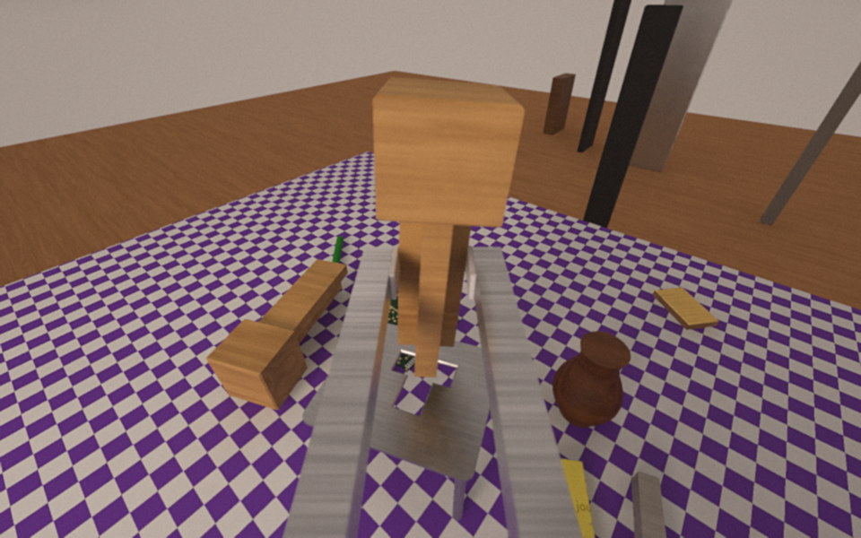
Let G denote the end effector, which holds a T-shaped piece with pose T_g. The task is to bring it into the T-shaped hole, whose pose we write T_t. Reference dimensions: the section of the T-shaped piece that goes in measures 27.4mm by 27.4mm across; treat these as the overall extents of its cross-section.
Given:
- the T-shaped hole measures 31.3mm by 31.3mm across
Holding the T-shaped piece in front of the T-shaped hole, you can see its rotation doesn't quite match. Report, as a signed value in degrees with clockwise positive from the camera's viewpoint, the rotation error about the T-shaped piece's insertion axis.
-19 degrees

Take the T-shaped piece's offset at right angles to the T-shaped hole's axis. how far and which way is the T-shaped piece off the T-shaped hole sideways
4.2 mm right

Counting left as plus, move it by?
4.2 mm

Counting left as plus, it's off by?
-4.2 mm

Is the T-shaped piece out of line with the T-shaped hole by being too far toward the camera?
No

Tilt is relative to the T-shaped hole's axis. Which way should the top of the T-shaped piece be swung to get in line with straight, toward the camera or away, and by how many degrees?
Toward the camera, 3°

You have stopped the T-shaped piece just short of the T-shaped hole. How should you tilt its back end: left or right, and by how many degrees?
Left, 4°

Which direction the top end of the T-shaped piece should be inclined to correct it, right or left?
It should be inclined to the left.
